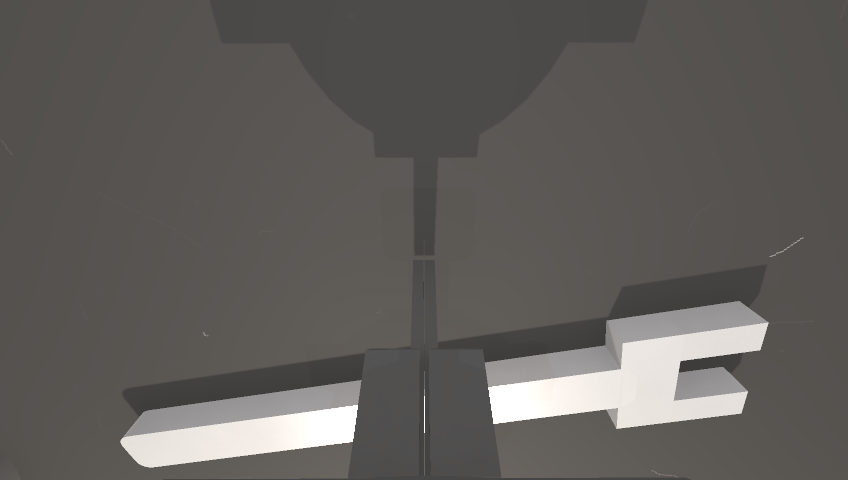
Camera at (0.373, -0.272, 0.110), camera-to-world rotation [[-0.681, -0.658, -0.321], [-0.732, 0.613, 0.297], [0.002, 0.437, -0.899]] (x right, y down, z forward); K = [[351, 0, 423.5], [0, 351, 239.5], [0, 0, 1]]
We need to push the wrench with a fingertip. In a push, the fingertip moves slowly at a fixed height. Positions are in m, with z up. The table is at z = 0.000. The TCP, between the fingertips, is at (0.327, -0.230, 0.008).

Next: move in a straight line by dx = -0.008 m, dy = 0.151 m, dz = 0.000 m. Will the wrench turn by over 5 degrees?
Yes

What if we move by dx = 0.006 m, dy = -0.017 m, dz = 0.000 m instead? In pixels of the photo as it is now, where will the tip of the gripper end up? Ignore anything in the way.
(449, 229)

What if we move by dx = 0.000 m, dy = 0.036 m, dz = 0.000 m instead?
(351, 330)

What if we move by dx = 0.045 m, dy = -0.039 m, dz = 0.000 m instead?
(414, 79)

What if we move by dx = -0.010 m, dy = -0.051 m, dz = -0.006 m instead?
(559, 189)
